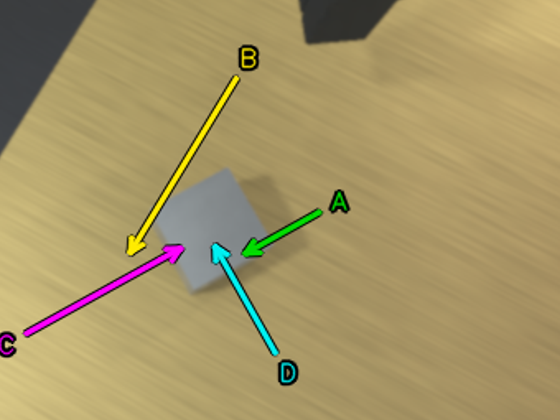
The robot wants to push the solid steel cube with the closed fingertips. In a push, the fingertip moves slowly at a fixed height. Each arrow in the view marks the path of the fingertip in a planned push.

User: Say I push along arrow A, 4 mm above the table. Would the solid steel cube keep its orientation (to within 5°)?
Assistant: No

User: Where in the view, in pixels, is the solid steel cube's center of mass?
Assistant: (208, 233)

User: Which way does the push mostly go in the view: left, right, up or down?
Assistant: left

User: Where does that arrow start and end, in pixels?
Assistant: From (319, 212) to (245, 253)
